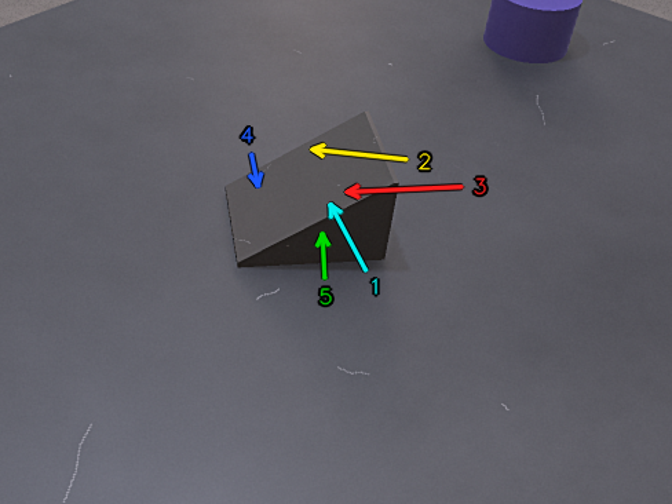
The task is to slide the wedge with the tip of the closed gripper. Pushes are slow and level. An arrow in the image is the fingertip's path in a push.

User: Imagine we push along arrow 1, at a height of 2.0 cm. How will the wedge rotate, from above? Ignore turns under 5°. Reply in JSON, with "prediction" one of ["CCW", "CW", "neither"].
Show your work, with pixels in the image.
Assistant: The push goes from (365, 270) to (330, 204).
In the image, it goes mostly up.
The center of mass is at (324, 197). Projected to the push's height, it's at (325, 189).
The push's line passes through the center of mass.
Pushing up, through the center of mass, slides it with almost no turn.
Answer: {"prediction": "neither"}
